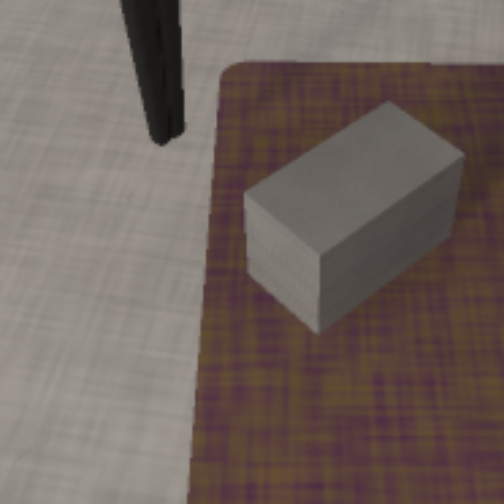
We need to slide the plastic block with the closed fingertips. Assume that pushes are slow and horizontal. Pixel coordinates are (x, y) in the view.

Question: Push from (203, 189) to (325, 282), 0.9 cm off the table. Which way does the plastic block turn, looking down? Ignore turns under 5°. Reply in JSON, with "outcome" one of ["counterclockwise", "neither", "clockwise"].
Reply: {"outcome": "counterclockwise"}
